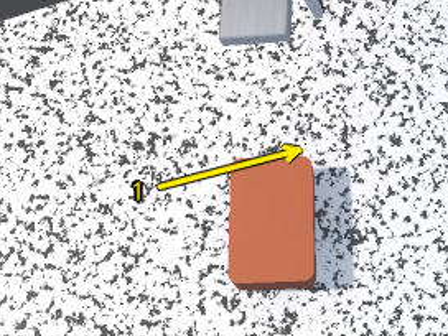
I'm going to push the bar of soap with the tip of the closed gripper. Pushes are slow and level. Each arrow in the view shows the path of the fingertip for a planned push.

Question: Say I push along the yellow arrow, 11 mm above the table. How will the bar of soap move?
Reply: It slides, and turns clockwise by about 35° (seen from above).
